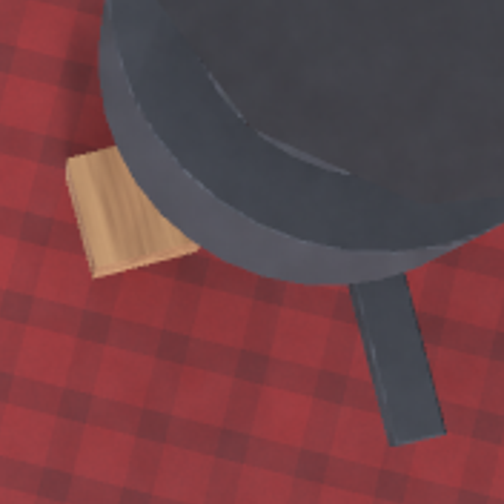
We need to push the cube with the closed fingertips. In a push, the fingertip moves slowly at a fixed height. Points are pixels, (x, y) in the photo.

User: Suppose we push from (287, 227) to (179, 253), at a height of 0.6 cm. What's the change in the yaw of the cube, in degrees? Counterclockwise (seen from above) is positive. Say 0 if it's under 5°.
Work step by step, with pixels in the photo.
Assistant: In the photo, it goes mostly left.
The center of mass is at (133, 206).
The push's line passes below the center of mass.
Pushing left, below the center of mass, turns it clockwise.
Answer: -21
